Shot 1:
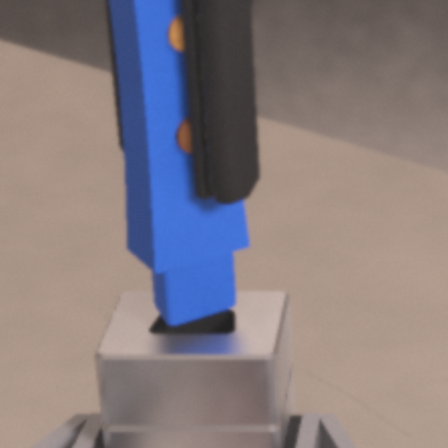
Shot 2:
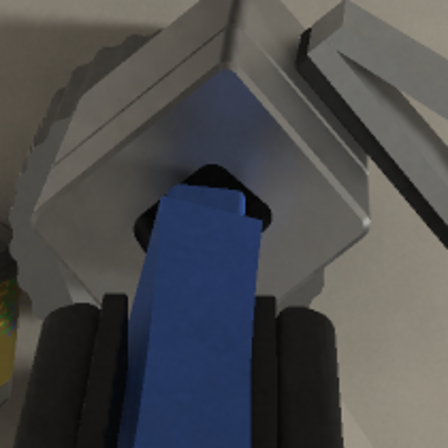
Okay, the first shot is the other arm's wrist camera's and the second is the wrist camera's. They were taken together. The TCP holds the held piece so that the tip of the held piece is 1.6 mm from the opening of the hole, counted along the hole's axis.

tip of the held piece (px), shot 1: [193, 307]
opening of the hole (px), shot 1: [195, 321]
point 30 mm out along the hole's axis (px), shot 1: [172, 35]
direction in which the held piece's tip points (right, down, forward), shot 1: [-0.01, 0.87, 0.49]
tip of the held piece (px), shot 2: [195, 236]
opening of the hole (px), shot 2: [199, 225]
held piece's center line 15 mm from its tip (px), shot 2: [185, 351]
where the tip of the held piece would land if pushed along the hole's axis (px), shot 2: [197, 226]
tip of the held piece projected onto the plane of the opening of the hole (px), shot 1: [194, 321]
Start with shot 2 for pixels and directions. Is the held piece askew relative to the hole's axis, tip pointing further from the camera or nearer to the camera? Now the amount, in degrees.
1 deg nearer
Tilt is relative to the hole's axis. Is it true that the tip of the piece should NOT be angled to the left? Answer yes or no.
yes
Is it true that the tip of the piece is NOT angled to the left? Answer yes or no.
no
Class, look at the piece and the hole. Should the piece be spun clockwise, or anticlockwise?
clockwise
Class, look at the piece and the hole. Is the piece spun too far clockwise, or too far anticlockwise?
anticlockwise
